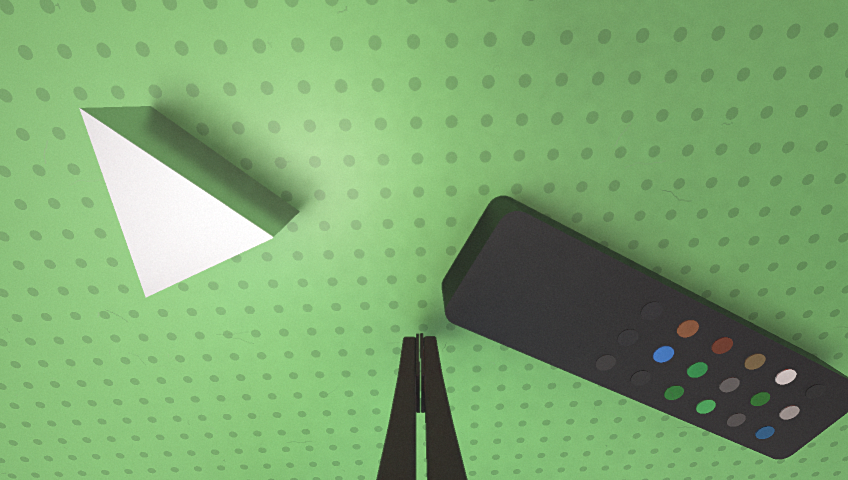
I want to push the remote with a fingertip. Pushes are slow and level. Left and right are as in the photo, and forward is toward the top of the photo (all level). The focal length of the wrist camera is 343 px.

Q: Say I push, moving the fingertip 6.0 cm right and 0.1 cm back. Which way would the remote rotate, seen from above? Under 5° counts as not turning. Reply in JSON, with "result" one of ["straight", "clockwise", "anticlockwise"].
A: {"result": "clockwise"}
